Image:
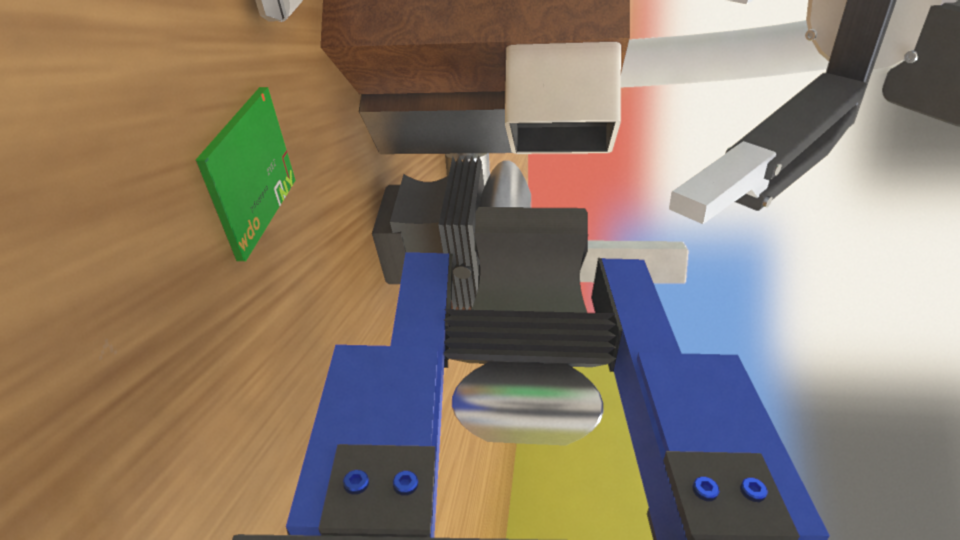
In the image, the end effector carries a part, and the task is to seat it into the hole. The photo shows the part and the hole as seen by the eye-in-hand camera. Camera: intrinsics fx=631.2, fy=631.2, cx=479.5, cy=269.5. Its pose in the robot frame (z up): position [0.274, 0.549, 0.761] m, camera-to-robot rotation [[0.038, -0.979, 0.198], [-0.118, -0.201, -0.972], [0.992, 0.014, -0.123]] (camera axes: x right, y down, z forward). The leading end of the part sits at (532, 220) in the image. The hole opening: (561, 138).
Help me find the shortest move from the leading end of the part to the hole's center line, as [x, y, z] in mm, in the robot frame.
[1.4, -13.6, 7.5]
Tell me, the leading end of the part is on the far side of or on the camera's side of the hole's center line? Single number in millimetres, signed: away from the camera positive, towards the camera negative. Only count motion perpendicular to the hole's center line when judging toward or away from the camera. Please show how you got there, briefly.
Tip at (532, 220), hole at (561, 138)
Gap along the axis ≈ 26.4 mm
Pushed straight in, it lands at (533, 123)
Its miss has a component of 15.5 px towards the camera
Scale that way ≈ 1.15 px/mm
Offset = 15.5 / 1.15 = 13.5 mm
Final answer: -13.5
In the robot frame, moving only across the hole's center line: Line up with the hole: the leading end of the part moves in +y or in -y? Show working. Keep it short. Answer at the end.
Move right ≈ 7.7 mm, along [0.00, -0.02, 1.00]
Move away from the camera ≈ 13.5 mm, along [0.10, -0.99, -0.02]
y: 7.7 × -0.02 + 13.5 × -0.99 = -13.5 mm
Final answer: -y
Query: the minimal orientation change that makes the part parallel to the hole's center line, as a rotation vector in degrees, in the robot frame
[0, 0, 4]
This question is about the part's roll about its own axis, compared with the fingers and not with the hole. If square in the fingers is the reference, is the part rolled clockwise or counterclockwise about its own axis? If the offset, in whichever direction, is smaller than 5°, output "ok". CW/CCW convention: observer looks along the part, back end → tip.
counterclockwise
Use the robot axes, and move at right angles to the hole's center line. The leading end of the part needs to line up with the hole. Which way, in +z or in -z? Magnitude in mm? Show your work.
Move right ≈ 7.7 mm, along [0.00, -0.02, 1.00]
Move away from the camera ≈ 13.5 mm, along [0.10, -0.99, -0.02]
z: 7.7 × 1.0 + 13.5 × -0.02 = 7.4 mm
Final answer: 7.4 mm +z
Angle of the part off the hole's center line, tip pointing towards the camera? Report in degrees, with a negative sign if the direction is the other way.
-4
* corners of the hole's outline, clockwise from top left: (510, 123), (614, 121), (606, 151), (517, 152)
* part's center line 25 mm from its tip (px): (530, 314)
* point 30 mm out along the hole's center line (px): (560, 241)
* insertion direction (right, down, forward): [0.03, -0.99, 0.10]
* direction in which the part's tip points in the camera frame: [0.03, -0.99, 0.16]
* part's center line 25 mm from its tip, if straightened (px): (530, 315)
